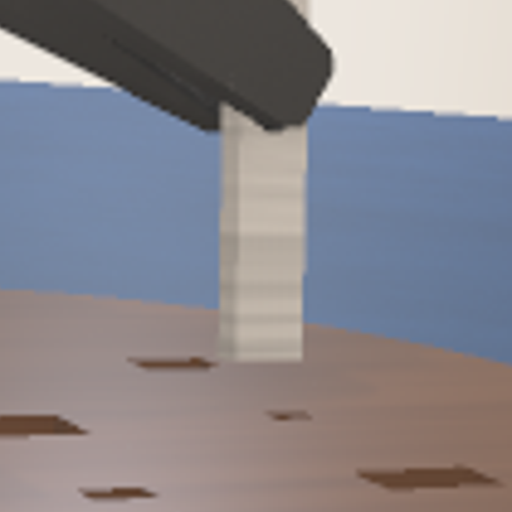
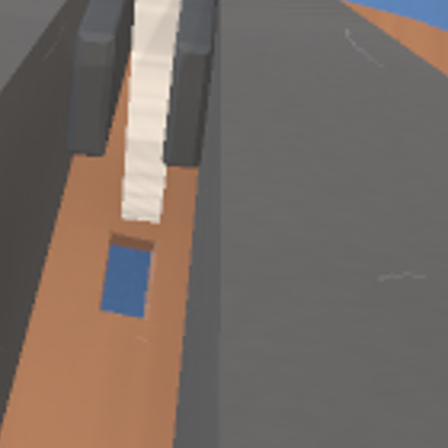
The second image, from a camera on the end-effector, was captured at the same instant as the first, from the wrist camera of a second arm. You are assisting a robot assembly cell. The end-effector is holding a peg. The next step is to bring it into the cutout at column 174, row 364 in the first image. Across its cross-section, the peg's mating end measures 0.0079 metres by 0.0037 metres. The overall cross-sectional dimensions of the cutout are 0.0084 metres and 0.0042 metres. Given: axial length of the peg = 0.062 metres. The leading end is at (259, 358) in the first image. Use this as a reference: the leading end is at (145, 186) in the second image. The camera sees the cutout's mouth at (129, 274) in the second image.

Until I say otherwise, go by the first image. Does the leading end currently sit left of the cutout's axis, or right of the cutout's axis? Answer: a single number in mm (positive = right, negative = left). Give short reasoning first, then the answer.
Leading end at (259, 358), cutout at (174, 364)
Gap along the axis ≈ 0.5 mm
Pushed straight in, it lands at (259, 362)
Its miss has a component of 84.2 px right
Scale that way ≈ 9.75 px/mm
Offset = 84.2 / 9.75 = 8.6 mm
Answer: +8.6

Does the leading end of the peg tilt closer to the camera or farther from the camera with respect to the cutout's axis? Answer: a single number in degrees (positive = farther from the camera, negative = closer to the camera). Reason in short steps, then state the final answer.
If it were straight, the peg would be seen about 79° from end-on
It's seen about 87° from end-on
Its rear end leans 87 - 79 = 8° farther from the camera, so its leading end points closer to the camera
Answer: -8

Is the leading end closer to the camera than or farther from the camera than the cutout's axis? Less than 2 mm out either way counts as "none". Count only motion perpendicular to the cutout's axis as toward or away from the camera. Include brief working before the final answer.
The first image: leading end at (259, 358), cutout at (174, 364)
The second image: leading end at (145, 186), cutout at (129, 274)
Let g be the gap along the axis, d the offset away from the first image's camera, and s the offset to the right in the first image
s ≈ 8.6 mm
In the first image it looks 1.4 mm out along the axis: 0.98 g + 0.2 d = 1.4
In the second image it looks -1.8 mm across the axis (right is positive): -0.95 d + 0.31 s = -1.8
Solving: g = 0.5 mm, d = 4.7 mm
Answer: Farther

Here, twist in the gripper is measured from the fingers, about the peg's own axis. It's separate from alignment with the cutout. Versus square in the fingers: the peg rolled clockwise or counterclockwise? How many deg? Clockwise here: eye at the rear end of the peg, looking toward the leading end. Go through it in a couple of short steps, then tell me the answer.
Across its leading end, its midline runs from (226, 359) to (292, 357)
Square in the fingers, that would run from (226, 359) to (292, 357)
So it's rolled about 0°
Answer: 0 degrees

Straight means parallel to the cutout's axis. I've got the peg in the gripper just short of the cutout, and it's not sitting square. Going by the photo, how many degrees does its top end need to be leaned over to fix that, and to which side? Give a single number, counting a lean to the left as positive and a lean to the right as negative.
-4°

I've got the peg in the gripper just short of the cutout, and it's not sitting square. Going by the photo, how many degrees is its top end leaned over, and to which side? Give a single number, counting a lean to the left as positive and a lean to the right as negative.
4°
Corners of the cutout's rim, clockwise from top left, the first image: (128, 360), (200, 358), (220, 367), (147, 369)
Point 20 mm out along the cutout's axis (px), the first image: (192, 169)
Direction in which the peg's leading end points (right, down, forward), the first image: [-0.01, 0.99, 0.12]
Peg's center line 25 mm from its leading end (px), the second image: (159, 15)
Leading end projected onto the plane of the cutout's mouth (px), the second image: (144, 189)

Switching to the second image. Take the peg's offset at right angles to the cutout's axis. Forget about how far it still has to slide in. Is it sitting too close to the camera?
No

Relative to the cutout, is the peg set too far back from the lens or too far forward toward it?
Too far back from the lens, 9.7 mm.
